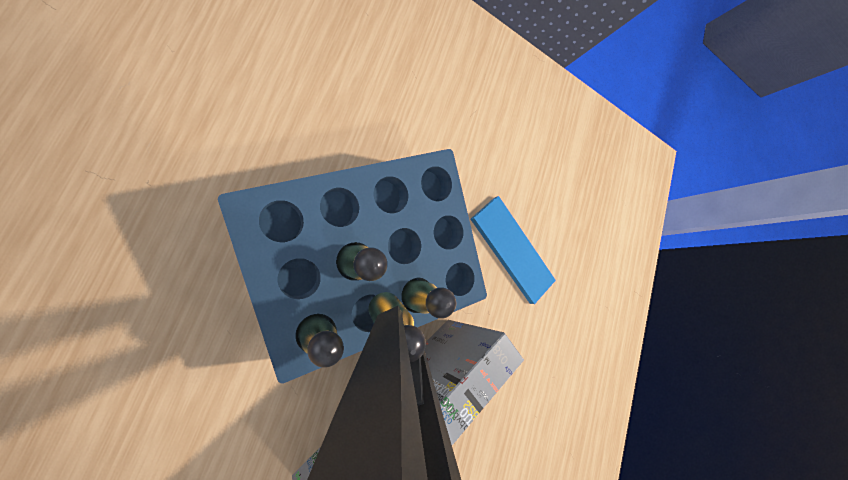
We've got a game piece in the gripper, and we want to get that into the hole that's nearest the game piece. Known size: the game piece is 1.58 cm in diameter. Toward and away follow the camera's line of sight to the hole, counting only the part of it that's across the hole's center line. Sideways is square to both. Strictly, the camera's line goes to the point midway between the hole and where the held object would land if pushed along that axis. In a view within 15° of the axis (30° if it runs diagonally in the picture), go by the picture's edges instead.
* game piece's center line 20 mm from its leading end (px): (395, 324)
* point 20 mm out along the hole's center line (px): (383, 321)
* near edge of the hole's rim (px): (354, 304)
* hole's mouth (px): (370, 313)

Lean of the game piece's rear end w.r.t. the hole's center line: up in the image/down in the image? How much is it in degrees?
12° down

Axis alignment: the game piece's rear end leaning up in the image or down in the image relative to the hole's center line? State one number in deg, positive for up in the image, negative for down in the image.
-12

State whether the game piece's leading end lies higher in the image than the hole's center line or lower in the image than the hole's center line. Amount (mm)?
6 mm higher
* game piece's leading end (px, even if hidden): (384, 307)
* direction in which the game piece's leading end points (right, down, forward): [-0.32, -0.21, 0.92]

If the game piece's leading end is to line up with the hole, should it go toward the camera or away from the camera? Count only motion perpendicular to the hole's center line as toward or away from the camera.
toward

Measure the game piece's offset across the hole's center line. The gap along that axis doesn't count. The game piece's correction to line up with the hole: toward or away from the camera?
Toward
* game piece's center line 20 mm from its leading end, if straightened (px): (399, 314)
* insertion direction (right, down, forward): [-0.41, -0.02, 0.91]
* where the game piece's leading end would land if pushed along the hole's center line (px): (380, 305)
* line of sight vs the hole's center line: 20°
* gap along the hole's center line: 5 mm
